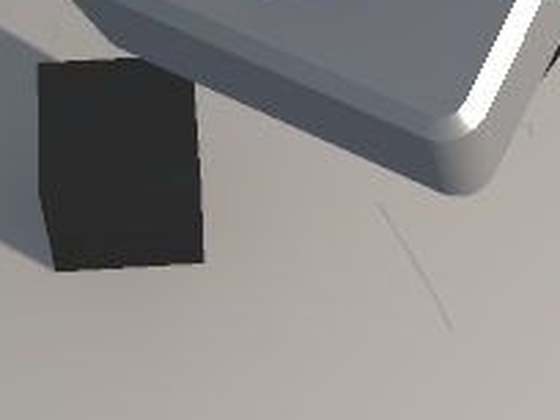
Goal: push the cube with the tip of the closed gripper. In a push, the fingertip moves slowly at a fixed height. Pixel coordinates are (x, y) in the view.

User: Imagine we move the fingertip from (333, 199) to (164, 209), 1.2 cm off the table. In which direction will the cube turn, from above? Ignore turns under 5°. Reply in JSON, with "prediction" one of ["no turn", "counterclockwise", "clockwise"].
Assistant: {"prediction": "clockwise"}
